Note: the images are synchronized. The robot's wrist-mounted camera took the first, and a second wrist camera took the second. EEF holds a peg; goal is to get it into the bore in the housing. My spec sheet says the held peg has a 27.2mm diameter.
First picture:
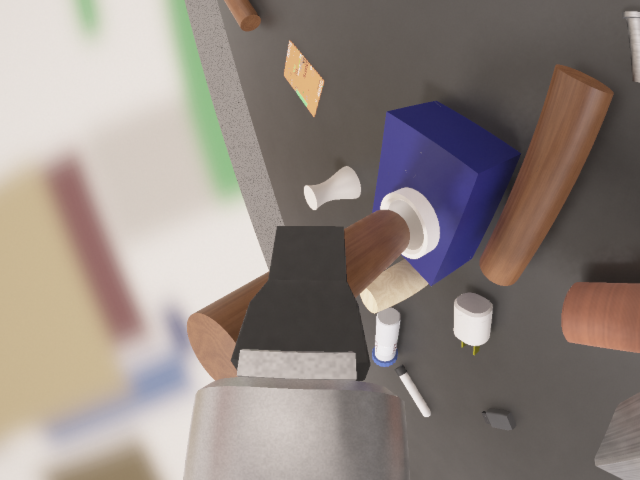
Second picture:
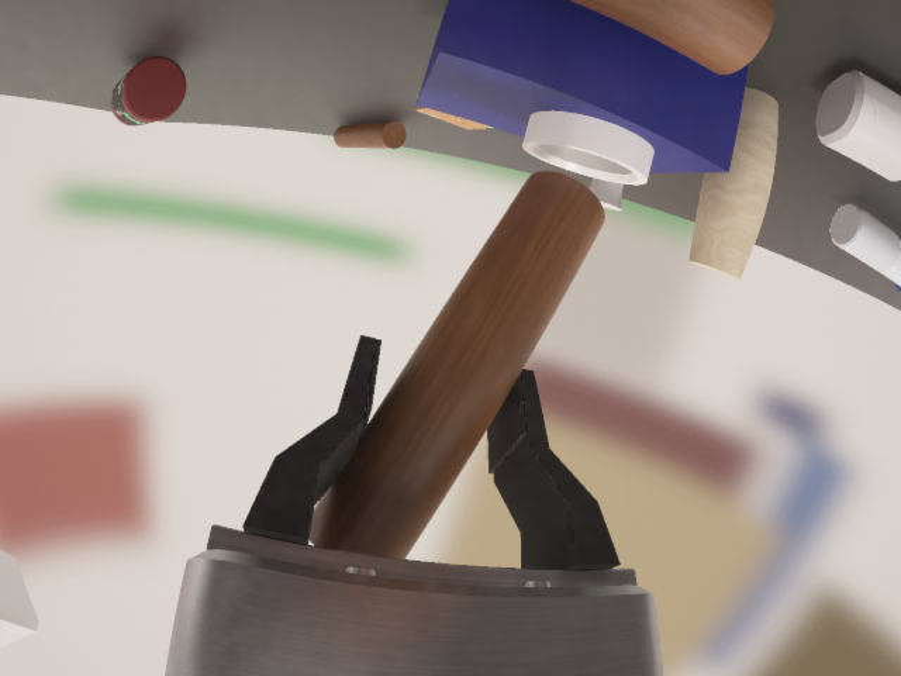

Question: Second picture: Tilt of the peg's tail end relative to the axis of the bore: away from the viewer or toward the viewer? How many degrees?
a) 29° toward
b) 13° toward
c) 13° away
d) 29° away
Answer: a
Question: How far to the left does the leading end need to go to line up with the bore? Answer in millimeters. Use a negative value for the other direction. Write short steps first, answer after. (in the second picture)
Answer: Leading end at [564, 202], bore at [584, 163]
Gap along the axis ≈ 14.4 mm
Pushed straight in, it lands at [576, 159]
Its miss has a component of 8.9 px to the left
Scale that way ≈ 3.19 px/mm
Offset = 8.9 / 3.19 = 2.8 mm
=> -2.8
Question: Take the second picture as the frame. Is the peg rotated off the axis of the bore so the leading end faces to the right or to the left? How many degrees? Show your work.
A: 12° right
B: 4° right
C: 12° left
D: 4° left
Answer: Leading end at [564, 202]
50 mm back along its center line: [483, 337]
If it were straight, that would be at [520, 354]
The difference has a component of 35.8 px to the left
At about 3.36 px/mm, that's 35.8 / 3.36 = 10.7 mm
Its tail end leans asin(10.7 / 50) = 12° that way, so its leading end points to the right
=> A
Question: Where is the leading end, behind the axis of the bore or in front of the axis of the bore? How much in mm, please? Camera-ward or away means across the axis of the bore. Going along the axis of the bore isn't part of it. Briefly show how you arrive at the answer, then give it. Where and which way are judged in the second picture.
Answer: The second picture: leading end at [564, 202], bore at [584, 163]
The first picture: leading end at [386, 233], bore at [402, 226]
Let g be the gap along the axis, d the offset away from the second picture's camera, and s the offset to the right in the second picture
s ≈ -2.8 mm
In the second picture it looks 13.5 mm out along the axis: 0.98 g + 0.19 d = 13.5
In the first picture it looks -0.5 mm across the axis (down is positive): -0.57 d + 0.82 s = -0.5
Solving: g = 14.4 mm, d = -3.2 mm
=> in front, 3.2 mm
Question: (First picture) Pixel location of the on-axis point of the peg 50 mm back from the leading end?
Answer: [341, 267]
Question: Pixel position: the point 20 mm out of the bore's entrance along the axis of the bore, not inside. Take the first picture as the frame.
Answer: [375, 239]
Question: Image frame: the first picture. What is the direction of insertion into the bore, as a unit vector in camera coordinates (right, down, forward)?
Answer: [0.86, -0.39, 0.35]
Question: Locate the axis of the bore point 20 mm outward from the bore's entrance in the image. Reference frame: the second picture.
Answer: [568, 223]
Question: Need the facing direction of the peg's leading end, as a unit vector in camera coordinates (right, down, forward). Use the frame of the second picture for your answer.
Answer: [0.52, -0.83, 0.20]
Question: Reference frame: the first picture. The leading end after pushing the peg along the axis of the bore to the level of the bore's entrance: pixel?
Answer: [405, 224]
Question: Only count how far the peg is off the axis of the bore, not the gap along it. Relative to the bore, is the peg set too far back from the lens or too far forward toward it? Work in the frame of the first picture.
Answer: Too far forward toward the lens, 4.2 mm.
